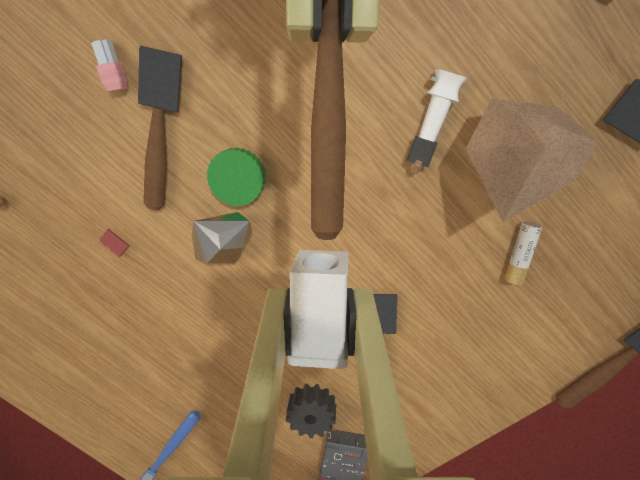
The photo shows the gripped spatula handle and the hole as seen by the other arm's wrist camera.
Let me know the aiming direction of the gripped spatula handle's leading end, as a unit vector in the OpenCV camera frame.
[-0.01, 0.95, 0.32]

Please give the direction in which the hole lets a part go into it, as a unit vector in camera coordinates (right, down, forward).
[-0.01, 0.95, 0.31]

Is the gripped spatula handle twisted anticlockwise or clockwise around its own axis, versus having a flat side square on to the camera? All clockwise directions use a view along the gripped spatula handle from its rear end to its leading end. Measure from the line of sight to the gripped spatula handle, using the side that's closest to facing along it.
Clockwise

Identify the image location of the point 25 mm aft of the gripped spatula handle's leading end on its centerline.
(328, 171)

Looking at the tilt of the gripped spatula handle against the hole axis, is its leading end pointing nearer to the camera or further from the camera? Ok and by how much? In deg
0°

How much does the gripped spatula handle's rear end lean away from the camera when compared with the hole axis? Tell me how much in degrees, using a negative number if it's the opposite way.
0

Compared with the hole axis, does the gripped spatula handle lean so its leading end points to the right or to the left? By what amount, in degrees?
0°

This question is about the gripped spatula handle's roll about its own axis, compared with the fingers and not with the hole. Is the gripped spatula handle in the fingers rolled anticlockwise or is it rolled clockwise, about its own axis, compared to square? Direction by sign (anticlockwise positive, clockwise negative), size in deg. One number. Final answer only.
-9

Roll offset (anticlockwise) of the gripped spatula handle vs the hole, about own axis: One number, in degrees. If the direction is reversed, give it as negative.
-1

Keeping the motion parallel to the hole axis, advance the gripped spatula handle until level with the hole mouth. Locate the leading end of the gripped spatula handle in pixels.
(326, 261)

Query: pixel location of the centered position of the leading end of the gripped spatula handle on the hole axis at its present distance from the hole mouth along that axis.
(321, 235)

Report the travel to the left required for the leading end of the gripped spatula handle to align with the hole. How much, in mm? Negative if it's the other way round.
+2.2

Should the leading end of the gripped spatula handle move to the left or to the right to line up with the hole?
Left

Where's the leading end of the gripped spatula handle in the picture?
(326, 236)

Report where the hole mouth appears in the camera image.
(321, 261)
